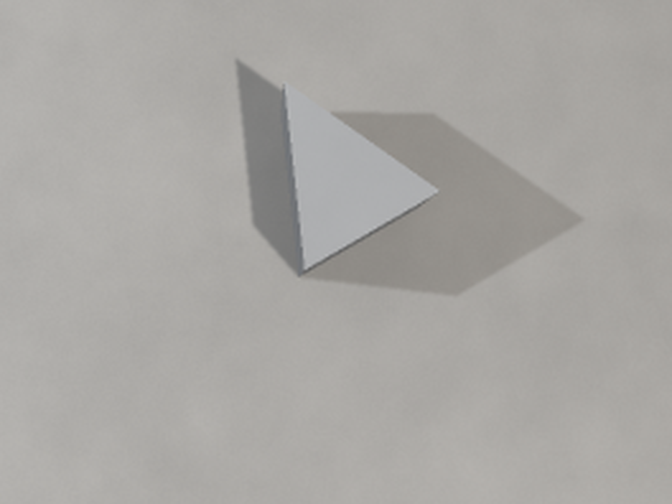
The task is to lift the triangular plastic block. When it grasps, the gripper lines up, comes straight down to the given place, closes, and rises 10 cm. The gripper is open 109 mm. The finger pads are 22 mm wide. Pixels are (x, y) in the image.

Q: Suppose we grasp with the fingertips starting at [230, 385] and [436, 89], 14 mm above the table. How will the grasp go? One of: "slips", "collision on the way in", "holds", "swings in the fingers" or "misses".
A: holds
